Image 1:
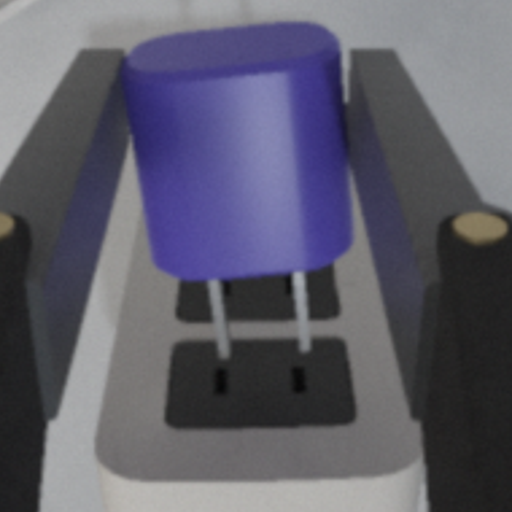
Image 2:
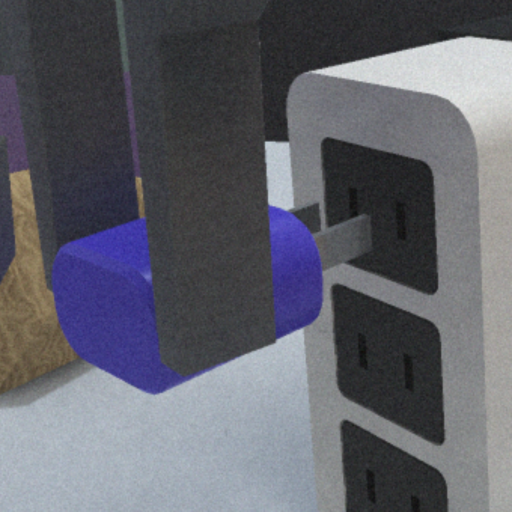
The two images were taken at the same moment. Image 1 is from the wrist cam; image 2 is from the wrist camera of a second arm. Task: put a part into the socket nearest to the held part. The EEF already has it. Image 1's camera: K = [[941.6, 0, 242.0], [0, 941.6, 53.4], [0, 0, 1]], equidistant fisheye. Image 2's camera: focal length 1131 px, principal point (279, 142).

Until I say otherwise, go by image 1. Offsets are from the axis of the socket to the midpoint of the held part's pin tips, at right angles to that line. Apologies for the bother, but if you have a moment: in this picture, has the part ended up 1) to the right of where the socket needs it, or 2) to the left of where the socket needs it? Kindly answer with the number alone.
1

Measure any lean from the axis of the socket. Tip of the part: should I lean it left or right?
Left.

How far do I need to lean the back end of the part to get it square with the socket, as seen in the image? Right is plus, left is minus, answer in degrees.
4.9°

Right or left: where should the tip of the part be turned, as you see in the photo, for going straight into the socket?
left
